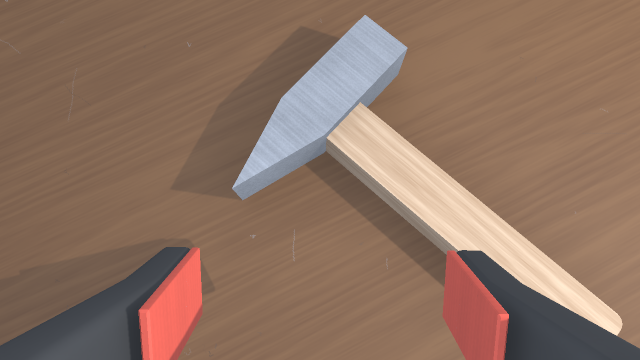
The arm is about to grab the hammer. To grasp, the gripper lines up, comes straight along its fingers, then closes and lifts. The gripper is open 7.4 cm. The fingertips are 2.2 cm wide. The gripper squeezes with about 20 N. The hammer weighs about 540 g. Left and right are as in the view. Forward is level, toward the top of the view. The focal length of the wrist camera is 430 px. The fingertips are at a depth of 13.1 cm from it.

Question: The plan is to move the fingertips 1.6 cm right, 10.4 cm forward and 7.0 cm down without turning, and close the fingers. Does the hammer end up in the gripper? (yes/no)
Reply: yes

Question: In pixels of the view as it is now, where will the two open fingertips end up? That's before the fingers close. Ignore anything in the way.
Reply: [281, 77] and [423, 78]

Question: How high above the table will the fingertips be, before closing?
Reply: 1.1 cm
